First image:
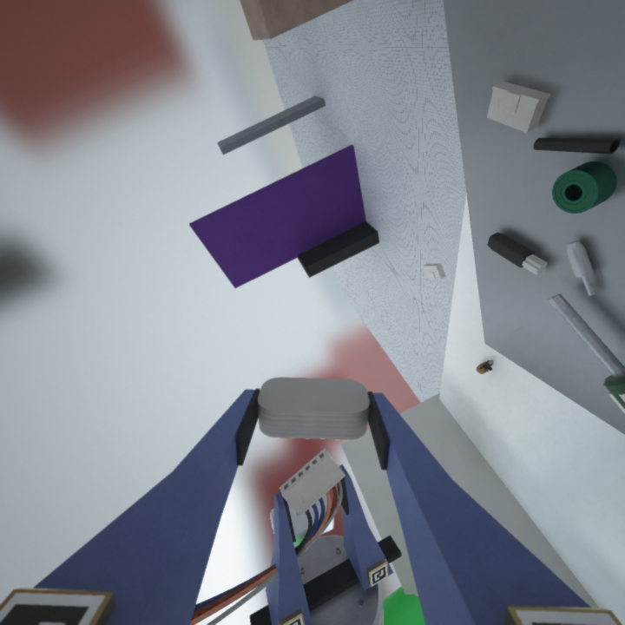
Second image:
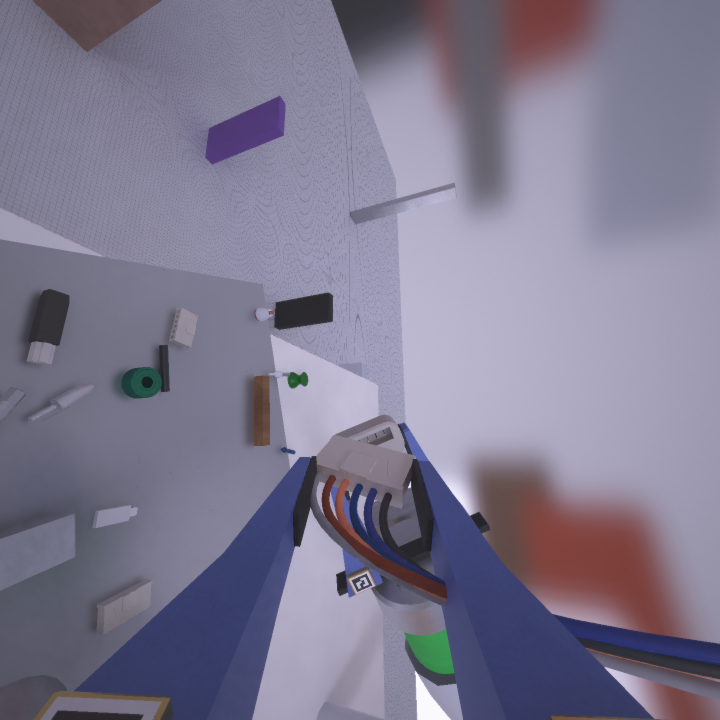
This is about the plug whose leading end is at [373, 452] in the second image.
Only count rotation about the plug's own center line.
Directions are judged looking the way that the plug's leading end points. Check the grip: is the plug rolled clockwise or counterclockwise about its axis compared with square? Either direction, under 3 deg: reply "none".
none
